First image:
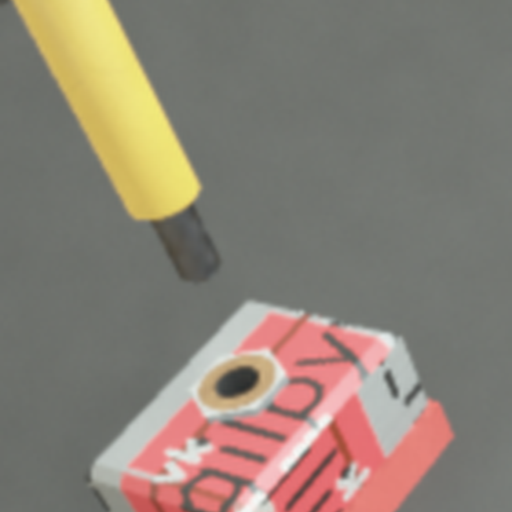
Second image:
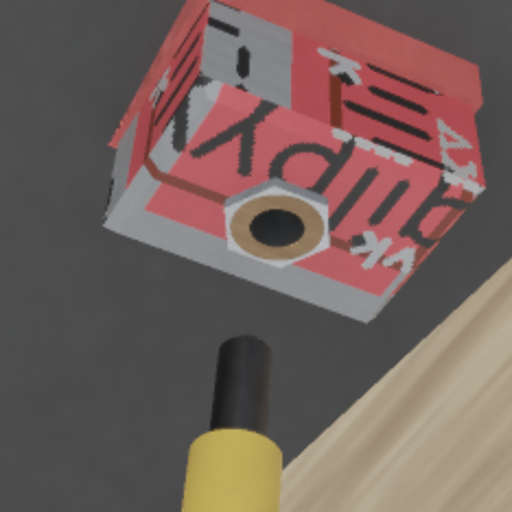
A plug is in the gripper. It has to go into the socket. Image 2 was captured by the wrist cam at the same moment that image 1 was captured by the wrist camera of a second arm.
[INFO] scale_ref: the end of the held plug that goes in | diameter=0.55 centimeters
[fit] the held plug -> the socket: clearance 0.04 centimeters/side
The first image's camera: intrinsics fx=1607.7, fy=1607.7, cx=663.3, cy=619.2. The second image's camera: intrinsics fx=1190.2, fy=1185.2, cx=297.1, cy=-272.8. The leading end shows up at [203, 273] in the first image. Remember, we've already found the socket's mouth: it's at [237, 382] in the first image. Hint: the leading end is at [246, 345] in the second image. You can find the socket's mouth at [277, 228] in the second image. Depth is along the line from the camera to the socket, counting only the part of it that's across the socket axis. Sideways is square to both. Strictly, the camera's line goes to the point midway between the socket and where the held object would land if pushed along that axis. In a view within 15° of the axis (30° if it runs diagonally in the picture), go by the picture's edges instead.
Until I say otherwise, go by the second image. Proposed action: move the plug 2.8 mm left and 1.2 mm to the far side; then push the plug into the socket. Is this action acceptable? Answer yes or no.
No. That move goes the wrong way. Tilt the plug's tail end 2° right and 2° to the near side, pivoting on its leading end. Move the plug 2.8 mm right and 1.2 mm to the far side. Then push it straight in.
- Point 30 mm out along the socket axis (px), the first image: [139, 191]
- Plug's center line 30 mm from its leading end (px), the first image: [88, 53]
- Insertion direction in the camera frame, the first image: [0.18, 0.63, 0.75]
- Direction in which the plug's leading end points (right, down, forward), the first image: [0.22, 0.66, 0.72]
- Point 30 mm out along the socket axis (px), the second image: [268, 500]
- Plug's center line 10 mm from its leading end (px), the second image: [237, 445]
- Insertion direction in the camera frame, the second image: [0.01, -0.45, 0.89]
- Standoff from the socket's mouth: 15.6 mm
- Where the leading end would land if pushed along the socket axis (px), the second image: [253, 219]
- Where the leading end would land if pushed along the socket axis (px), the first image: [250, 367]
